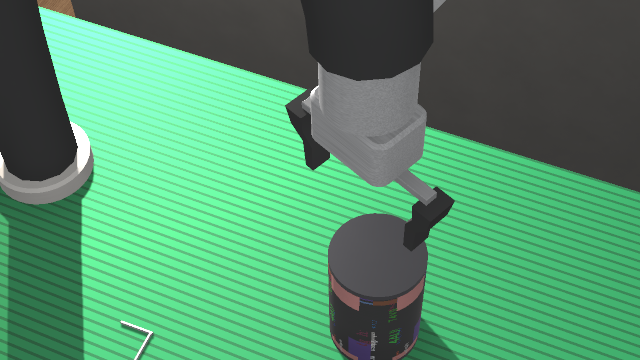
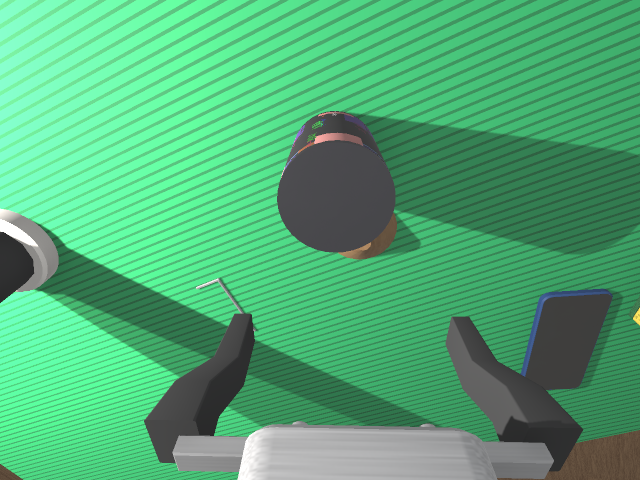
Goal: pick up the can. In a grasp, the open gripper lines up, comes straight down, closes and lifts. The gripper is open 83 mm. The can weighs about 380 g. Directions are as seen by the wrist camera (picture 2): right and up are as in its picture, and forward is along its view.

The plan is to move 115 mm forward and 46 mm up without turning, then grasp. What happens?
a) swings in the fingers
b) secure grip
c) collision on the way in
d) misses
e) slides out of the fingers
e

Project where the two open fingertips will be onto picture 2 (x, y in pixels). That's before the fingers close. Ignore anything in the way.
[282, 229] and [392, 229]
